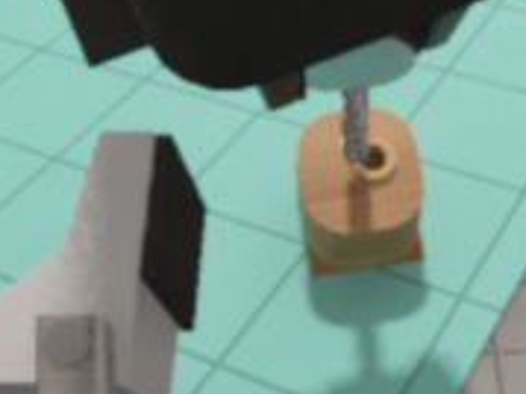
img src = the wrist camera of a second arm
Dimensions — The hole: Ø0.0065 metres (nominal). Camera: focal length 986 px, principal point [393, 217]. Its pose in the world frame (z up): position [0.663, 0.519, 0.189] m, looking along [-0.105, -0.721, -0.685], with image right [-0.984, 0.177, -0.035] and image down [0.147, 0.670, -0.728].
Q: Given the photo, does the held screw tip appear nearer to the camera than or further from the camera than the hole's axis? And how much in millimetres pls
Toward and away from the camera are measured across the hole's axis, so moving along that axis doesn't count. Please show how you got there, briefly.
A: Tip at [356, 154], hole at [373, 158]
Gap along the axis ≈ 4.2 mm
Pushed straight in, it lands at [355, 162]
Its miss has a component of 4.8 px nearer to the camera
Scale that way ≈ 3.72 px/mm
Offset = 4.8 / 3.72 = 1.3 mm
Answer: 1.3 mm nearer
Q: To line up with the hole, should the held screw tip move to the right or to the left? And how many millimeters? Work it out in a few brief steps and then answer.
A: Tip at [356, 154], hole at [373, 158]
Gap along the axis ≈ 4.2 mm
Pushed straight in, it lands at [355, 162]
Its miss has a component of 17.1 px to the left
Scale that way ≈ 4.15 px/mm
Offset = 17.1 / 4.15 = 4.1 mm
Answer: 4.1 mm right
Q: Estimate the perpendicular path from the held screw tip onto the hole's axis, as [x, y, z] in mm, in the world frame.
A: [-4.3, -0.4, 0.2]
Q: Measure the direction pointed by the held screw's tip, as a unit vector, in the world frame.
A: [-0.01, -0.39, -0.92]
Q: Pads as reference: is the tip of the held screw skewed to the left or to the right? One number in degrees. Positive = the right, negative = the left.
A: 0
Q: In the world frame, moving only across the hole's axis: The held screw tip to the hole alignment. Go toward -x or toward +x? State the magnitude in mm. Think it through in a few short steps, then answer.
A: Move to the right ≈ 4.1 mm, along [-0.98, 0.17, -0.08]
Move further from the camera ≈ 1.3 mm, along [-0.19, -0.90, 0.40]
x: 4.1 × -0.98 + 1.3 × -0.19 = -4.3 mm
Answer: 4.3 mm -x
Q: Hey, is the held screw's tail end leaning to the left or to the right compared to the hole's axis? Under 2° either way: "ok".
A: ok
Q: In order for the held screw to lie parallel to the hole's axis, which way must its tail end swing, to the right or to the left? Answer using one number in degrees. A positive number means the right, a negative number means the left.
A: 1
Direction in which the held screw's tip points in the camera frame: [-0.03, 0.40, 0.91]
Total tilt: 1°
